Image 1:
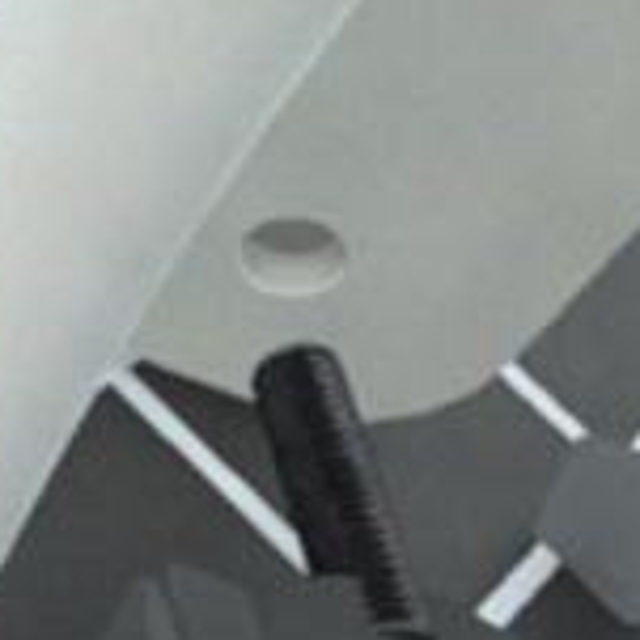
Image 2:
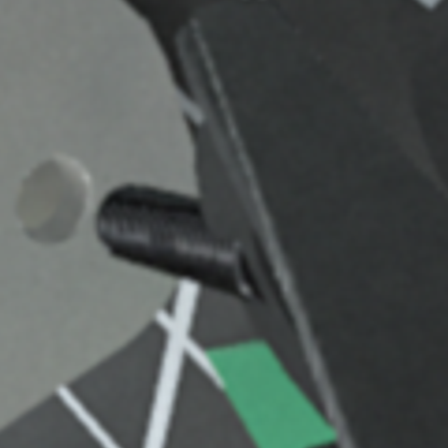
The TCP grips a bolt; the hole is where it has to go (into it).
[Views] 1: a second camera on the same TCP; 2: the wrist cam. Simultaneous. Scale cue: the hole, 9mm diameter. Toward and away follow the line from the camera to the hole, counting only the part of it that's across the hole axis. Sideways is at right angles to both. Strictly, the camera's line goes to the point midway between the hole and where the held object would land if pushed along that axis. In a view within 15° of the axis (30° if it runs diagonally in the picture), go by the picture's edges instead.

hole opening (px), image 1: (291, 257)
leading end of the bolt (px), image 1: (295, 372)
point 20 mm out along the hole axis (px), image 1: (284, 427)
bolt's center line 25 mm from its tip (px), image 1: (370, 606)
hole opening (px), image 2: (55, 200)
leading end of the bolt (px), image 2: (128, 221)
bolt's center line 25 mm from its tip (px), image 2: (249, 254)
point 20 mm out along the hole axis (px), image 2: (171, 247)
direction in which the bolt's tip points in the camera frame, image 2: [-0.28, 0.05, 0.96]
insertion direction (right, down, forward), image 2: [-0.47, -0.09, 0.88]
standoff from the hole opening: 13 mm
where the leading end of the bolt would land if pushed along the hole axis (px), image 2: (54, 191)
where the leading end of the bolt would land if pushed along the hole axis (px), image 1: (299, 262)
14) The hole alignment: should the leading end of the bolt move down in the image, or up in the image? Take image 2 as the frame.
down
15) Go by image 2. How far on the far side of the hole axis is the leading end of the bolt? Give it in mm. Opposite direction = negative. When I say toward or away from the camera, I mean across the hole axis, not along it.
0
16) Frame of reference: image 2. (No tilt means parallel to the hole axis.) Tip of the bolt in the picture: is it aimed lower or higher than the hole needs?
lower
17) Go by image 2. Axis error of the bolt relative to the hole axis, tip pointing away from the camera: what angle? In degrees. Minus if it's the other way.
+14.4
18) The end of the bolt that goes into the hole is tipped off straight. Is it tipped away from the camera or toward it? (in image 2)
away
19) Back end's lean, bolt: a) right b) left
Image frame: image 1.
a
